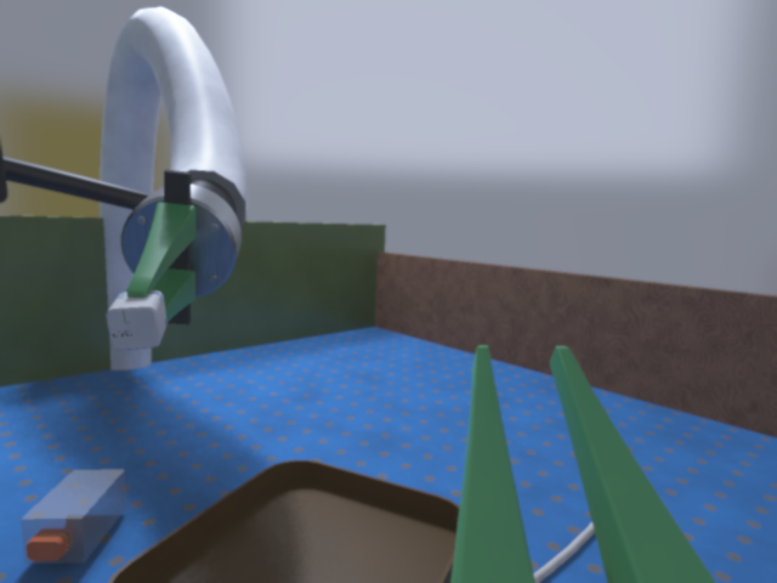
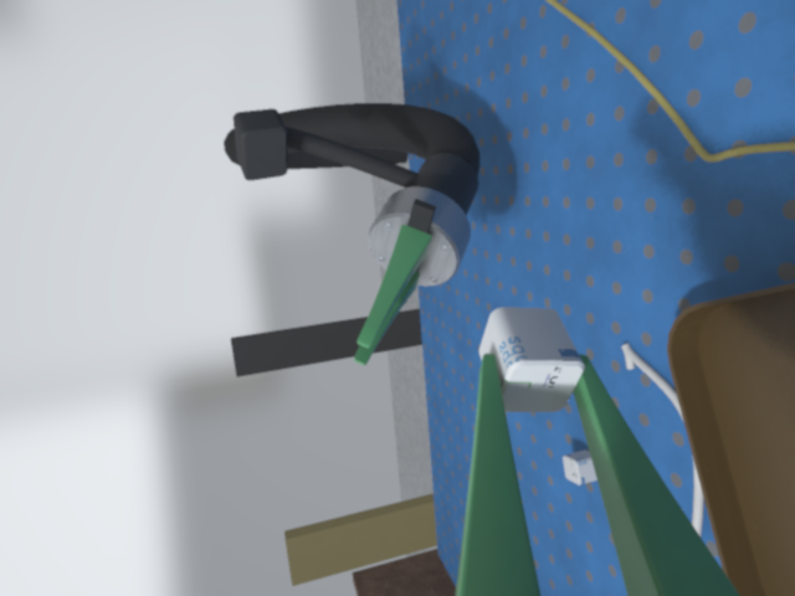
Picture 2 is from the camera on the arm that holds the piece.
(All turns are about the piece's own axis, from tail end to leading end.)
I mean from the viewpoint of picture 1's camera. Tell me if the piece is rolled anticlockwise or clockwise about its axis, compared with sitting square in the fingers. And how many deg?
6 deg anticlockwise

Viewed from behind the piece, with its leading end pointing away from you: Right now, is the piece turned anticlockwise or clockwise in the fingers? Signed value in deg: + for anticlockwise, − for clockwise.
-6

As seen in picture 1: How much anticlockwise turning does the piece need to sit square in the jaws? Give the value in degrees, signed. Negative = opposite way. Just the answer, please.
-6

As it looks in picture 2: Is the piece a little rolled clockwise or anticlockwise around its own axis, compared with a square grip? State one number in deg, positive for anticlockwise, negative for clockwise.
-6
